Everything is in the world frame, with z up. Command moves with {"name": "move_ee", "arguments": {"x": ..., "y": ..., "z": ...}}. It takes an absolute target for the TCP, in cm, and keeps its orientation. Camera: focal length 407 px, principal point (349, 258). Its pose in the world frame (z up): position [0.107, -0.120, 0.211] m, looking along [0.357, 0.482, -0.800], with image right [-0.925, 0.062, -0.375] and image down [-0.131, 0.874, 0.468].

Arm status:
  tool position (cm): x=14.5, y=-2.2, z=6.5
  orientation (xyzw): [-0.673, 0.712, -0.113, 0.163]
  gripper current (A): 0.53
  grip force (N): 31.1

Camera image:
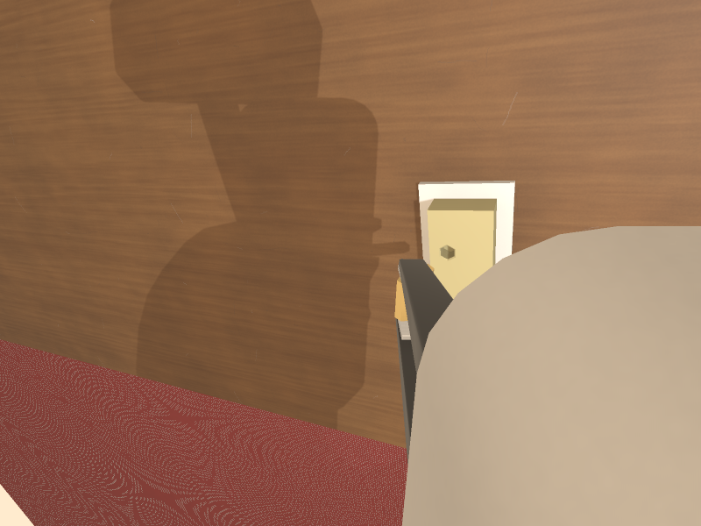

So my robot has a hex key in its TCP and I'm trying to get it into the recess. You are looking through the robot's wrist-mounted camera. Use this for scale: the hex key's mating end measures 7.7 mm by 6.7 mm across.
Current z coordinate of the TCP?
6.5

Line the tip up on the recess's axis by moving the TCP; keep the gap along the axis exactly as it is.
{"name": "move_ee", "arguments": {"x": 13.8, "y": -2.5, "z": 6.5}}
